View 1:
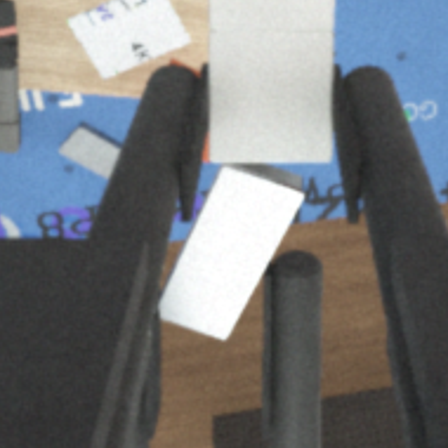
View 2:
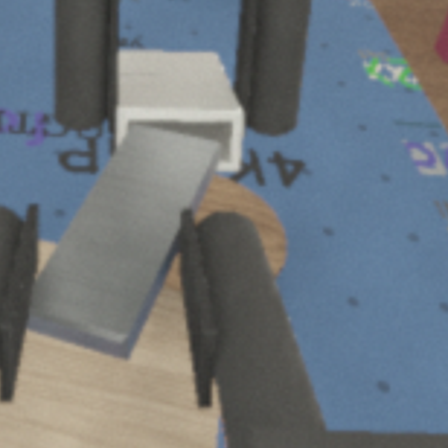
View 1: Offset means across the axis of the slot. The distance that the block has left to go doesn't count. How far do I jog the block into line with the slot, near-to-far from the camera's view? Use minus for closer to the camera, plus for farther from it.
+1.1 mm
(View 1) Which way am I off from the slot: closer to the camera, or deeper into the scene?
Closer to the camera.
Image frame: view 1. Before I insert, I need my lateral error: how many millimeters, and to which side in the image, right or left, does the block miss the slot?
0.8 mm, left
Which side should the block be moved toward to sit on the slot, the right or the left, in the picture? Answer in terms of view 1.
right
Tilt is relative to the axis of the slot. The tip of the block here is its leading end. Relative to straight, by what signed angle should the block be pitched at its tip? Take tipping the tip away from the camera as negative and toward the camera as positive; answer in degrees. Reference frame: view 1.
-21°
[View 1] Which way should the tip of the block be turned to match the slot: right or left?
Left
